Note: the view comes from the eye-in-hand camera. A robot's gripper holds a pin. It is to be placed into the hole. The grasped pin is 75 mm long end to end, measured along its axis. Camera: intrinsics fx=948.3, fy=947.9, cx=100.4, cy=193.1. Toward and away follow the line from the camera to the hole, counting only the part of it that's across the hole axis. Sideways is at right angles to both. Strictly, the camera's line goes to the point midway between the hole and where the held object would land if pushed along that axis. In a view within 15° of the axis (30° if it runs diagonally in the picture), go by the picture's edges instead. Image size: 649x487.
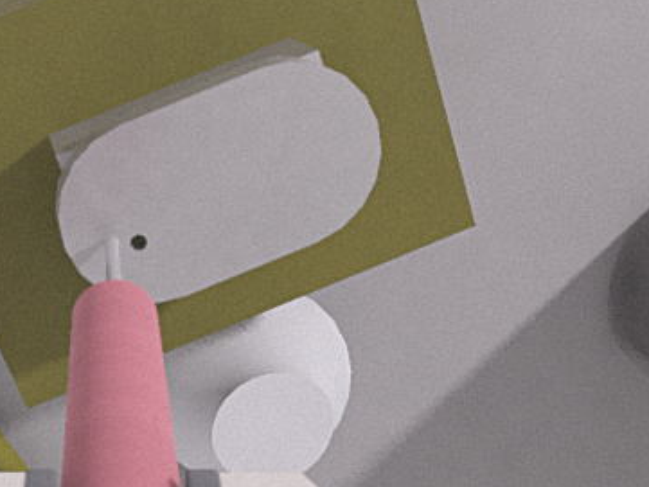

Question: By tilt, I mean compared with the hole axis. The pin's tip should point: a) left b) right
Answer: a
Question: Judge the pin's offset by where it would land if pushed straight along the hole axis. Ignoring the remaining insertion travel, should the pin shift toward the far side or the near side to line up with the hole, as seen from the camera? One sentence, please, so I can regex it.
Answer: It should shift toward the far side.
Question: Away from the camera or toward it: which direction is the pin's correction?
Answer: Away from the camera.
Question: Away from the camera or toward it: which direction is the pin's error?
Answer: Toward the camera.
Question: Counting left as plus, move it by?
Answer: -2.9 mm
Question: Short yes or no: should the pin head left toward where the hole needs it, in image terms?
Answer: No
